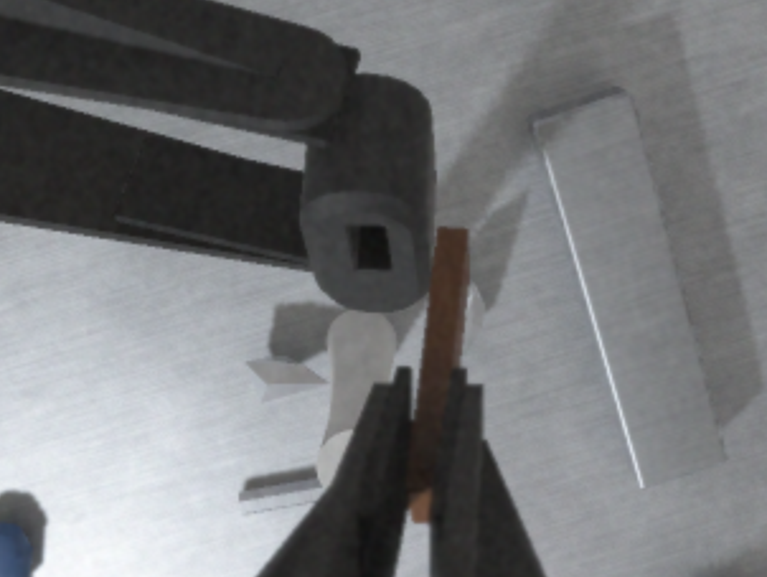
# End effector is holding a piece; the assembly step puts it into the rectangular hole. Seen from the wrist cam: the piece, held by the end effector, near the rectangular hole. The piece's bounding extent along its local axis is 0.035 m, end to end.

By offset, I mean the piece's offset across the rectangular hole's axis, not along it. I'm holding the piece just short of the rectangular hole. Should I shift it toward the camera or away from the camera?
I should shift it away from the camera.
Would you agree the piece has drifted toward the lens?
Yes
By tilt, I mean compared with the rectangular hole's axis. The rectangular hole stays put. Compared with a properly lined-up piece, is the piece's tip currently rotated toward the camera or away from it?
The tip is rotated 2.4° away from the camera.
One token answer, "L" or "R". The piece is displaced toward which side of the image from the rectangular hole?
R
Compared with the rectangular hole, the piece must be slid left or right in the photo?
Left
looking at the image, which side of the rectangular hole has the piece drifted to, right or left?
right
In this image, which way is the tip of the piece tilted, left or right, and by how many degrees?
Right, 4.1 degrees
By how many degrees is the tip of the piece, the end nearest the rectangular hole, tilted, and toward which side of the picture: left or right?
4.1° to the right
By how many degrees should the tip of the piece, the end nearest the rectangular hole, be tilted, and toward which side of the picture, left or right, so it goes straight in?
4.1° to the left
